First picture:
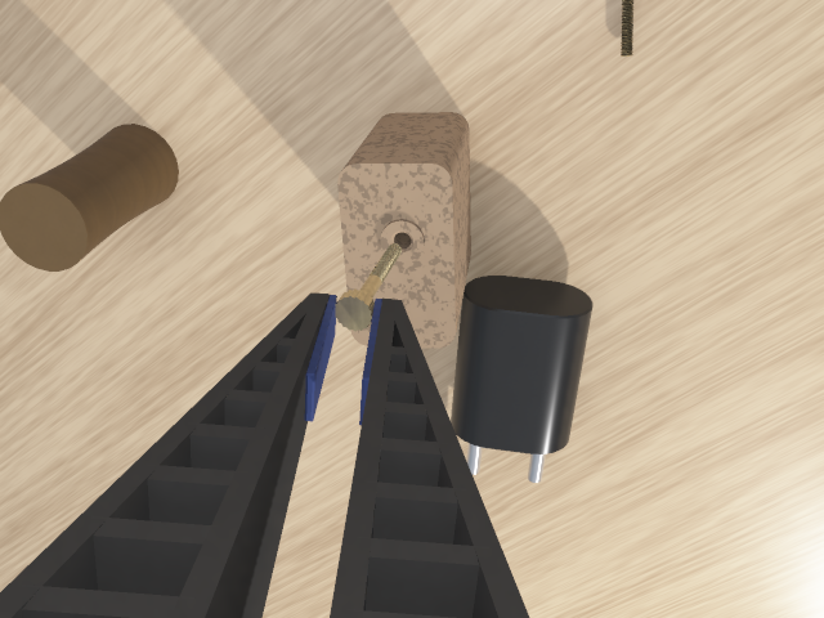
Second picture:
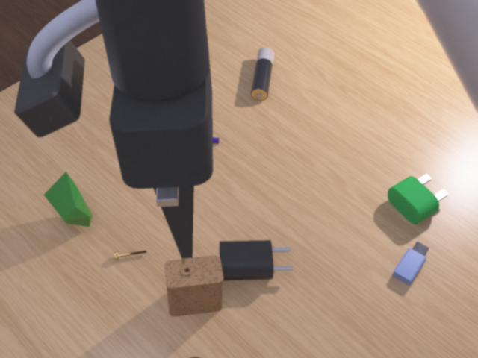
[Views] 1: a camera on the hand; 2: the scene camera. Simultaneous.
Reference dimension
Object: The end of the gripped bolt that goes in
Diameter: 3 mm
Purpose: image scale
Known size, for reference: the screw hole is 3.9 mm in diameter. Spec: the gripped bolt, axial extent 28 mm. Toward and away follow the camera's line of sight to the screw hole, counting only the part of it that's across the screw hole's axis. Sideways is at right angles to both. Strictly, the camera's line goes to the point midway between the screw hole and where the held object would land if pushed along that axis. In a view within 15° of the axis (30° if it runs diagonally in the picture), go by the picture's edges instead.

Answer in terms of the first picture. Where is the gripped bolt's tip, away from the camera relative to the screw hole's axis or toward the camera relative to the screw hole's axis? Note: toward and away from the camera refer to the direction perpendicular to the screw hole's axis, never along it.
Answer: toward
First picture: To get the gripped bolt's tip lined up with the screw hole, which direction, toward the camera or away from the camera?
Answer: away
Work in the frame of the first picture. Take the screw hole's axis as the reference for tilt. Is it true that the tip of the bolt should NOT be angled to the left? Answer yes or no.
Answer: no
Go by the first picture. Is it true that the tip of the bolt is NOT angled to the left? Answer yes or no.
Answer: yes
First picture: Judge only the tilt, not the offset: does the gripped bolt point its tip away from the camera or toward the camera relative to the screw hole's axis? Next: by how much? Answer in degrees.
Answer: toward, 6°
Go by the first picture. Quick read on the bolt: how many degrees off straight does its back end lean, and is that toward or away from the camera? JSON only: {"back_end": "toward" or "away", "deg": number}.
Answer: {"back_end": "away", "deg": 6}
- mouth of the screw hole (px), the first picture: (402, 241)
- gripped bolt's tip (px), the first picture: (395, 249)
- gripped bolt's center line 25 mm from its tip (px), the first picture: (357, 307)
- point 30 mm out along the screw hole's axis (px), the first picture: (378, 299)
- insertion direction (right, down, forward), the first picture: [0.14, -0.44, 0.89]
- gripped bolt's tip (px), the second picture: (183, 262)
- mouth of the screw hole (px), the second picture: (187, 270)
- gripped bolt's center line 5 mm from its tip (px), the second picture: (183, 260)
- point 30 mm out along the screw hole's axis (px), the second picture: (185, 249)
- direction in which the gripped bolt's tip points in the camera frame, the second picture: [-0.10, 0.52, 0.85]
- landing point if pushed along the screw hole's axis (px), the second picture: (183, 270)
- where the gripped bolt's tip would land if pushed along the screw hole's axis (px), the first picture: (402, 231)
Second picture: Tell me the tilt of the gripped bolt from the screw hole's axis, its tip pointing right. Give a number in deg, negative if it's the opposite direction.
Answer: -3
